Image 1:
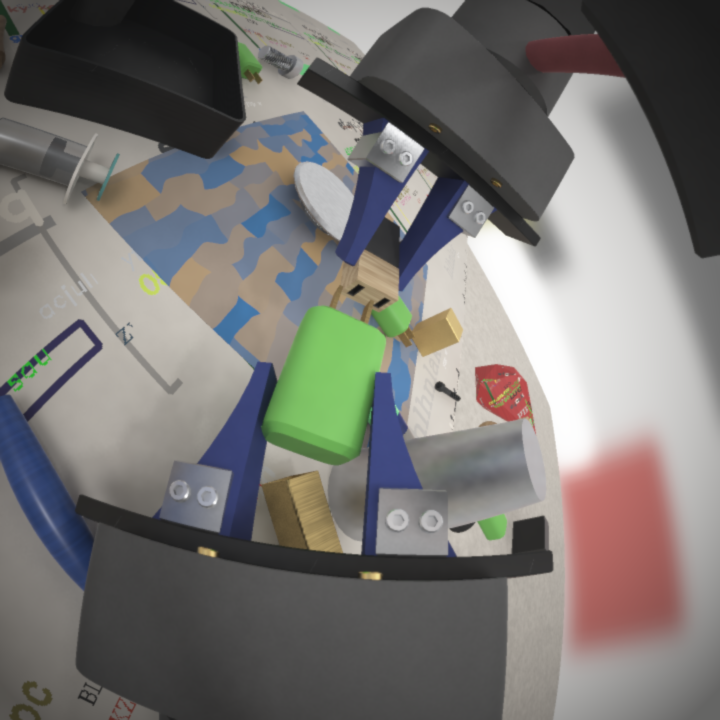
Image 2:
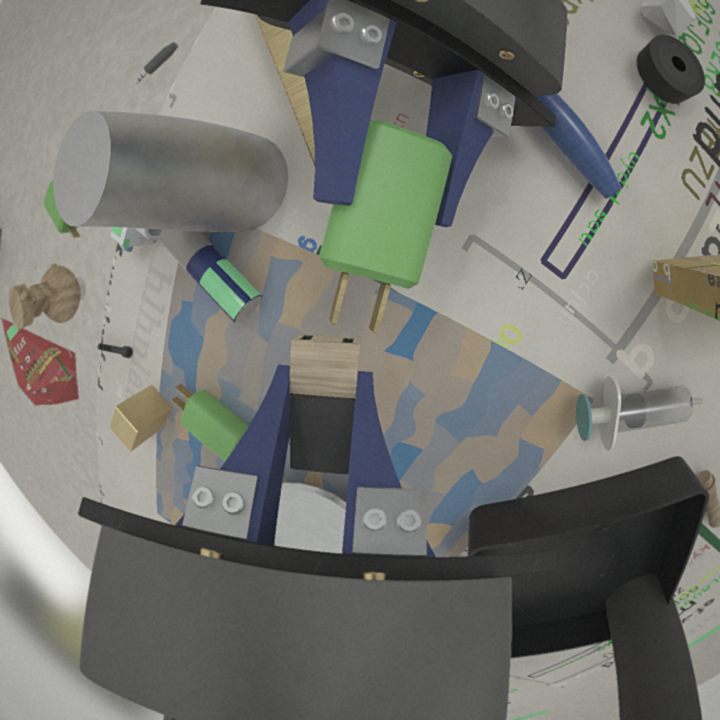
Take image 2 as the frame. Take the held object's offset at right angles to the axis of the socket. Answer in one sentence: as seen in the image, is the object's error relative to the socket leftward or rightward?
Its error is rightward.
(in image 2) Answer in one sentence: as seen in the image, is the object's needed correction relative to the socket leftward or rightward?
Its needed correction is leftward.
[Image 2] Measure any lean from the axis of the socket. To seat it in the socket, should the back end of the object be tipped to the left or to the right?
left
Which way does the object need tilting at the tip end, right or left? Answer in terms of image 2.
Right
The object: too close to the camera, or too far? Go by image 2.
Too close
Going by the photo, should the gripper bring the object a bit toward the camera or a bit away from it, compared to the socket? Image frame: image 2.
A bit away from the camera, 2.0 mm.
